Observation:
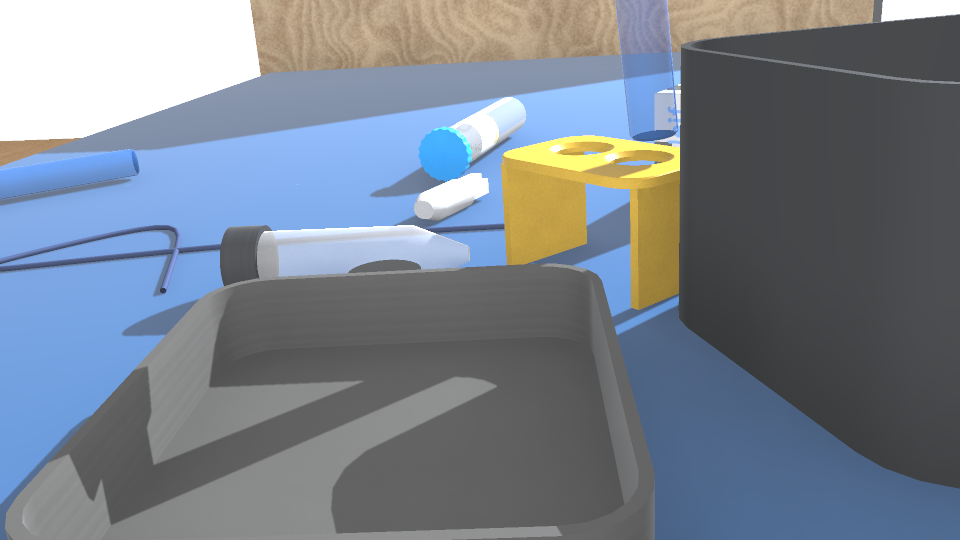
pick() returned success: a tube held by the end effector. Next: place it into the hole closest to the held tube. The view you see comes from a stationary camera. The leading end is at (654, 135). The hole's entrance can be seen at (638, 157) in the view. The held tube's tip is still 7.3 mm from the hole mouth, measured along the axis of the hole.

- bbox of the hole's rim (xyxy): [609, 151, 668, 164]
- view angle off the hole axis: 77.6 degrees
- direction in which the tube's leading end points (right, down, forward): [0.16, 0.92, 0.35]
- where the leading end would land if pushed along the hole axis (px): (654, 158)
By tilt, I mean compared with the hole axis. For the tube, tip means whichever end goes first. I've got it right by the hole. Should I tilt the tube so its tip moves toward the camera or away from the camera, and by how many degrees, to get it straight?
Tip toward the camera, 2.4°
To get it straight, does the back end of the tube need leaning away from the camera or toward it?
Away from the camera
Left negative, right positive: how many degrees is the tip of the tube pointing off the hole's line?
5.3°
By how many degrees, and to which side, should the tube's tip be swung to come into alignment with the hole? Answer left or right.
5.3 degrees, left
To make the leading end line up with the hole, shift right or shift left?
left
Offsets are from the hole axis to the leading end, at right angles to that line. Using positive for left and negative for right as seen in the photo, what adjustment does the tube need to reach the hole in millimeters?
+5 mm
